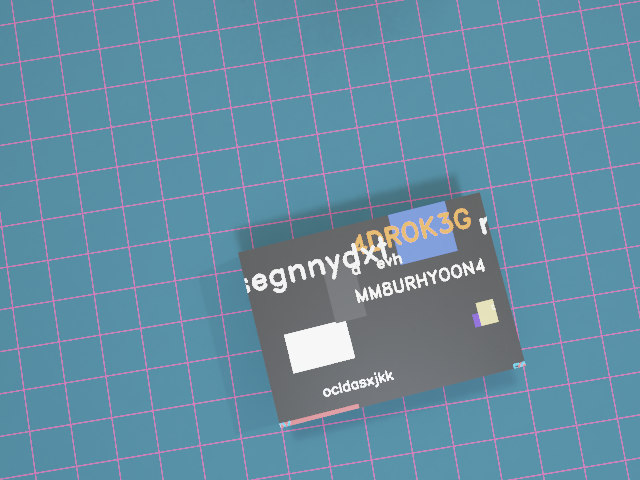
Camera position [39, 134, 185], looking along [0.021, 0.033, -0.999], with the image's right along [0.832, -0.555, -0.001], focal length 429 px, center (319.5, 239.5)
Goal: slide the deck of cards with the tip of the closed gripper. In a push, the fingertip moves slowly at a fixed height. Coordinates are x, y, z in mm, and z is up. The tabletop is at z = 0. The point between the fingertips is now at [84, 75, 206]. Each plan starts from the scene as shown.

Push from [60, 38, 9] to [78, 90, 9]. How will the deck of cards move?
It slides, and turns counterclockwise by about 30° (seen from above).

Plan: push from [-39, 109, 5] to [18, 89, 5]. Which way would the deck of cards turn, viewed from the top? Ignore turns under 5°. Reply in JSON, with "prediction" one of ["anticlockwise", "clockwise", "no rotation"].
{"prediction": "anticlockwise"}

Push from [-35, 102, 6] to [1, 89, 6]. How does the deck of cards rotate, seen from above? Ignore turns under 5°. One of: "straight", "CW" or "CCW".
CCW

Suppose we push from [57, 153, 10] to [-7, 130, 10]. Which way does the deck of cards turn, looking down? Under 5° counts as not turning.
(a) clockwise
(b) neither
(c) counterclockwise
c

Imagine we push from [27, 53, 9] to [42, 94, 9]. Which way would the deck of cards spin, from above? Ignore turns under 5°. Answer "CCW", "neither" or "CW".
neither

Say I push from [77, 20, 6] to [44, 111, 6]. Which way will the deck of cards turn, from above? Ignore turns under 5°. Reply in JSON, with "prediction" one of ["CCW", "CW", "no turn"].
{"prediction": "CCW"}

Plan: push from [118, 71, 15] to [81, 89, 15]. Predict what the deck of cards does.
It slides along with almost no turn.

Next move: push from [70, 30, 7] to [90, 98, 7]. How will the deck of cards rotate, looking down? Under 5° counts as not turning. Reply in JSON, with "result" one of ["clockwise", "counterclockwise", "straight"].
{"result": "counterclockwise"}
